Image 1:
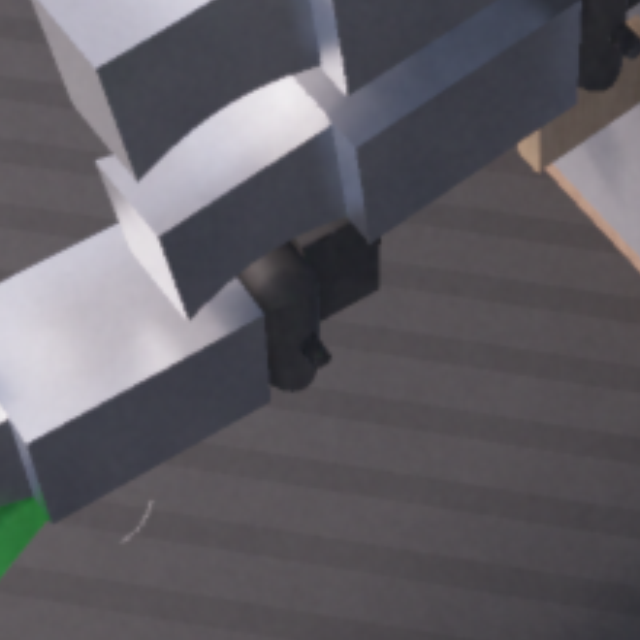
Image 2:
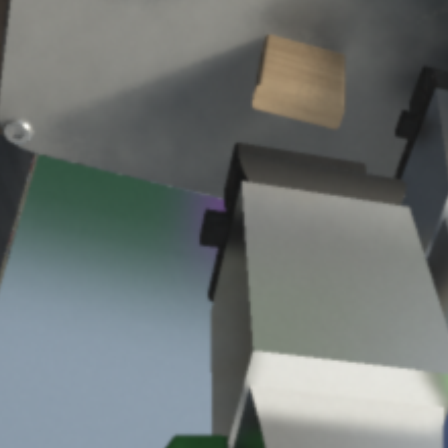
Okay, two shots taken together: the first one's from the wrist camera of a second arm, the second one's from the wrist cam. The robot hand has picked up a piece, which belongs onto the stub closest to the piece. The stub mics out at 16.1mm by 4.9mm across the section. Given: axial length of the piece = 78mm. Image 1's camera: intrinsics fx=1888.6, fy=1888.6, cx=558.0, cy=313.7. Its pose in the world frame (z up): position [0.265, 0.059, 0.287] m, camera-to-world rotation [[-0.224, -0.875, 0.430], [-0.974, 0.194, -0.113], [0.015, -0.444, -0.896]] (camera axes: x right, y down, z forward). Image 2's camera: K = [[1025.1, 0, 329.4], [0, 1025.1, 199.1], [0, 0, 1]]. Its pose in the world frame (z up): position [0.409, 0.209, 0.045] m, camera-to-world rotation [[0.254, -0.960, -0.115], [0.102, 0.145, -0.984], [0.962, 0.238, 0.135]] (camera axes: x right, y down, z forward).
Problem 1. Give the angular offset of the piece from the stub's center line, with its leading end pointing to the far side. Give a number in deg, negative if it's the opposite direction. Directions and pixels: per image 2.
2
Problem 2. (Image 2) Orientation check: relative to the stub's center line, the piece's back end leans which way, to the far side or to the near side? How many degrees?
2° to the near side
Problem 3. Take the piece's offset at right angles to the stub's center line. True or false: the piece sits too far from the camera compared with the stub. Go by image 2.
False
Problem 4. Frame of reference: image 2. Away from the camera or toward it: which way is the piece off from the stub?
toward
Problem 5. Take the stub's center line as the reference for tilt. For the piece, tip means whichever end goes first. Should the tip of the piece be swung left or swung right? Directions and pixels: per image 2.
It should be swung right.
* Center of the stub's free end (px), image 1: (528, 133)
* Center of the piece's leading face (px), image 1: (362, 226)
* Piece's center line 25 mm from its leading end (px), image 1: (203, 311)
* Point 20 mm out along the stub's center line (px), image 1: (415, 210)
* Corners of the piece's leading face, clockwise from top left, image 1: (343, 158), (382, 207), (380, 290), (344, 244)
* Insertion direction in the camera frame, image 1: [0.78, -0.56, 0.29]
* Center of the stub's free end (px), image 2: (298, 107)
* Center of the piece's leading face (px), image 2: (294, 177)
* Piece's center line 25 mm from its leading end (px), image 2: (309, 275)
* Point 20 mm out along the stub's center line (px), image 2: (292, 166)
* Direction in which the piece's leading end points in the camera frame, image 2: [-0.11, -0.53, 0.84]
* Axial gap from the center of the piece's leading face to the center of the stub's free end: 27.2 mm
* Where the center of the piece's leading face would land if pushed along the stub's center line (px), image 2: (302, 95)
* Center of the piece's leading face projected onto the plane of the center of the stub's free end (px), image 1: (517, 121)
